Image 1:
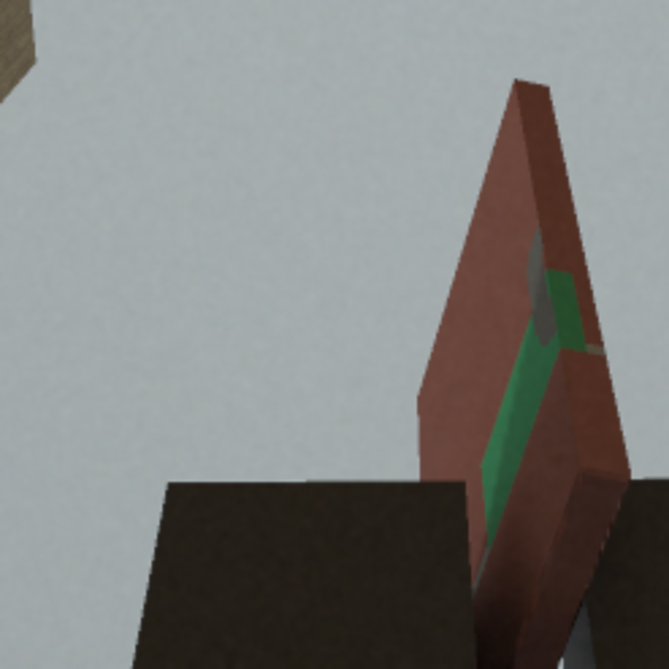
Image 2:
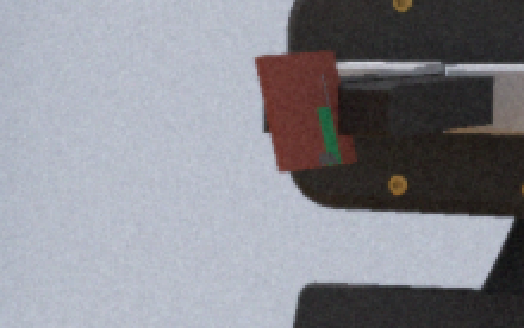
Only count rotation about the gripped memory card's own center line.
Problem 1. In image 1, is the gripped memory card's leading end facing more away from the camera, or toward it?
away
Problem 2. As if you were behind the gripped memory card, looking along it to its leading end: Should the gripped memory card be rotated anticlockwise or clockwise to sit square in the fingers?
anticlockwise
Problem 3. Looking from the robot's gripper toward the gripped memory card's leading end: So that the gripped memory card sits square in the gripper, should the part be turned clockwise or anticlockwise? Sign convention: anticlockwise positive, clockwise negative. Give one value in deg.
14
